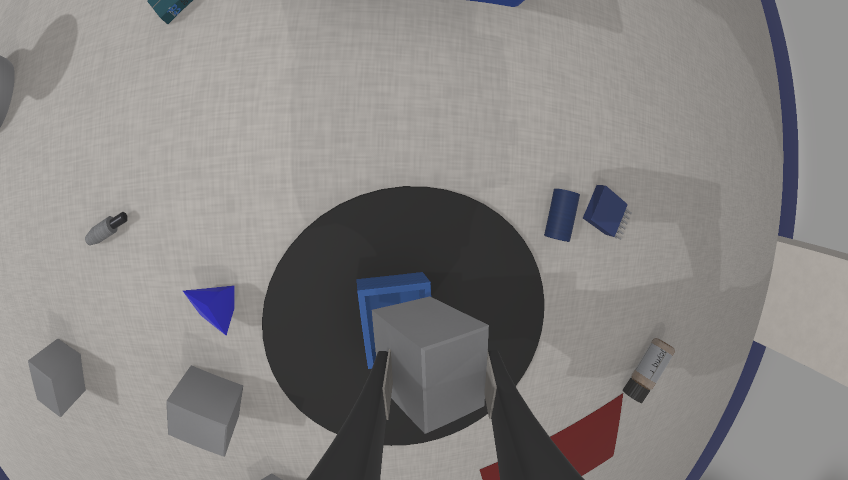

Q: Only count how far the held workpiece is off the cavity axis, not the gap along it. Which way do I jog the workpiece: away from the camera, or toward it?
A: away
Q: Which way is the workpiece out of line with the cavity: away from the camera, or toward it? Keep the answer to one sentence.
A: It is out of line toward the camera.
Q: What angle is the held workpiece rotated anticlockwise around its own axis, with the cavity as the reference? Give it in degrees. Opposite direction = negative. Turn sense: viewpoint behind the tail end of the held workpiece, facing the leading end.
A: -2
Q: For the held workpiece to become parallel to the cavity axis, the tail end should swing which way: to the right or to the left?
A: left
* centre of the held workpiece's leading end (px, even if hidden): (403, 340)
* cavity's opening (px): (398, 328)
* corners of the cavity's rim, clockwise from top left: (364, 296), (424, 289), (428, 355), (373, 363)
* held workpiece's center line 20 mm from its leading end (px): (431, 362)
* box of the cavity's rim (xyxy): [364, 289, 428, 363]
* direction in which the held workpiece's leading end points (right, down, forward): [-0.54, -0.14, 0.83]
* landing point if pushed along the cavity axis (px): (397, 323)
